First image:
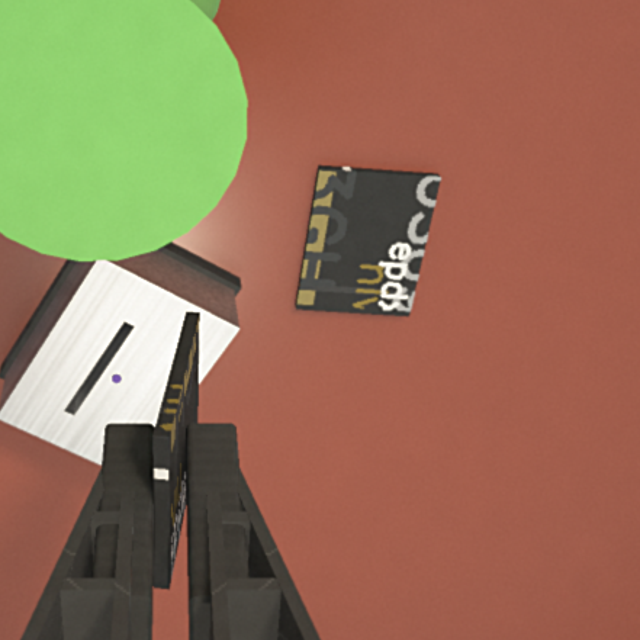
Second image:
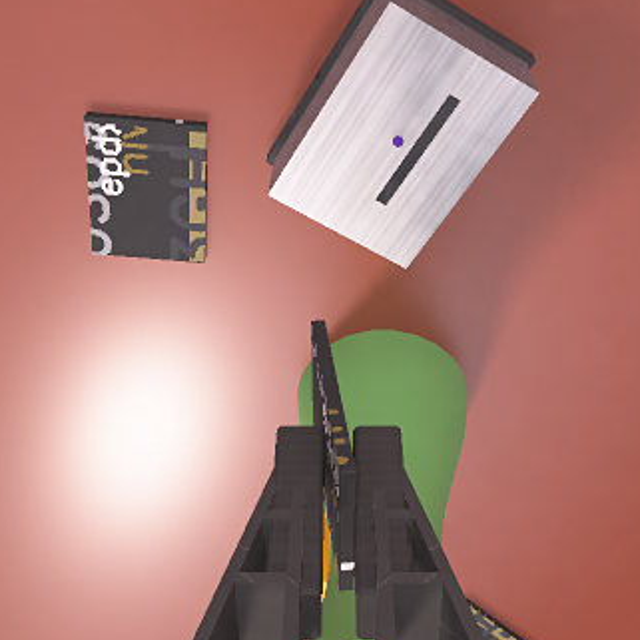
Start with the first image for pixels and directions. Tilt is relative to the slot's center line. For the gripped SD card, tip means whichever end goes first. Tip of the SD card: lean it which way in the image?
Left
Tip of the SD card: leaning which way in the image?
Right
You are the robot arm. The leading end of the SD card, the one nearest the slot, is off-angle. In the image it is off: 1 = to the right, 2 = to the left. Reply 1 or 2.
1
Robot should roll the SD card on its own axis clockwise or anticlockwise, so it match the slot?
clockwise
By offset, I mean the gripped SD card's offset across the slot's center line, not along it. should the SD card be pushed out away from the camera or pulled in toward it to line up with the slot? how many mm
pushed out away from the camera, 23.3 mm
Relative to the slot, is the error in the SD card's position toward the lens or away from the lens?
Toward the lens
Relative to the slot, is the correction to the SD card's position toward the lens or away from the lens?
Away from the lens
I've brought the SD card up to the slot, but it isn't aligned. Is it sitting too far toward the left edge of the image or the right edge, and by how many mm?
The right edge, 16.0 mm
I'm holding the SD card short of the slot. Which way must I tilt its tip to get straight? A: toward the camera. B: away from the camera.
A
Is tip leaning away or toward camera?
away
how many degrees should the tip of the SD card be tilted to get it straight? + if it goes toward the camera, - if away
+3°
